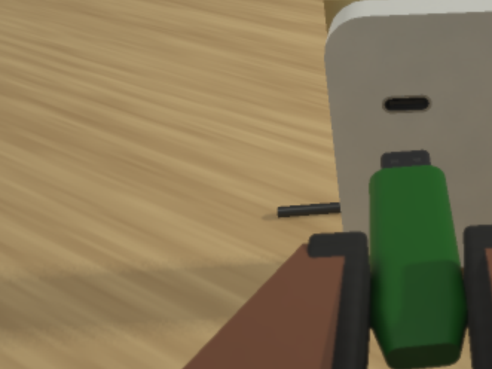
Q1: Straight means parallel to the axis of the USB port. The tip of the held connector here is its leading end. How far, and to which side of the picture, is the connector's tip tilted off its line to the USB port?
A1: 3° to the left
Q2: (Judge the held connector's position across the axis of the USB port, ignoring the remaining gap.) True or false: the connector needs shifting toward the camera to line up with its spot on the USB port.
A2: True
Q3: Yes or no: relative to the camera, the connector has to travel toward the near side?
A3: Yes
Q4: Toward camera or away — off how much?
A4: 0.8 mm away from the camera.
